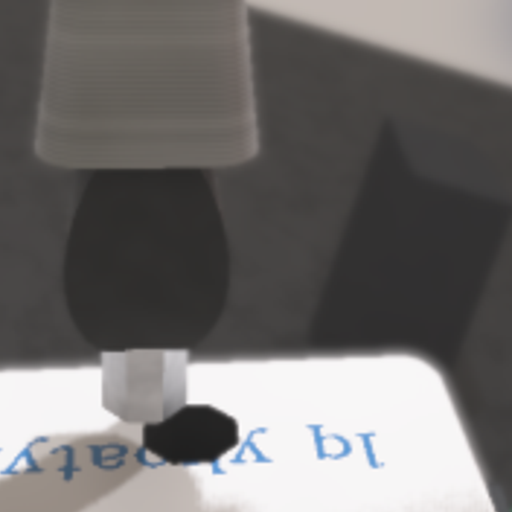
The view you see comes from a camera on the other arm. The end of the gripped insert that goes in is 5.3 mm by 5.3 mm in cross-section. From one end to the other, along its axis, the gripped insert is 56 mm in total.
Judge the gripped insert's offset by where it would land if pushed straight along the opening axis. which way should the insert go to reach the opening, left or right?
right
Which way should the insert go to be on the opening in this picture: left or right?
right
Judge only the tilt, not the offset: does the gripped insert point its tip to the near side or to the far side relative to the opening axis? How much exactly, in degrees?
far side, 2.6°
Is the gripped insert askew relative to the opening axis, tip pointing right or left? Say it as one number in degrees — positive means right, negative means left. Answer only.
-1.7
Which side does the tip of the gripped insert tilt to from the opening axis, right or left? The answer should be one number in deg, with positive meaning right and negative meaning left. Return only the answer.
-1.7
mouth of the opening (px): [191, 433]
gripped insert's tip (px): [144, 396]
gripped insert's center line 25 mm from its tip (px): [148, 21]
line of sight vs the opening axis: 54.6°
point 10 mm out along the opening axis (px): [189, 291]
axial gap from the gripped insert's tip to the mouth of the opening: 0.0028 m
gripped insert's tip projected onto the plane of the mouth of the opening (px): [144, 436]
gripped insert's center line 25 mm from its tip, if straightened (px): [135, 15]
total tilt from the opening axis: 3.1°
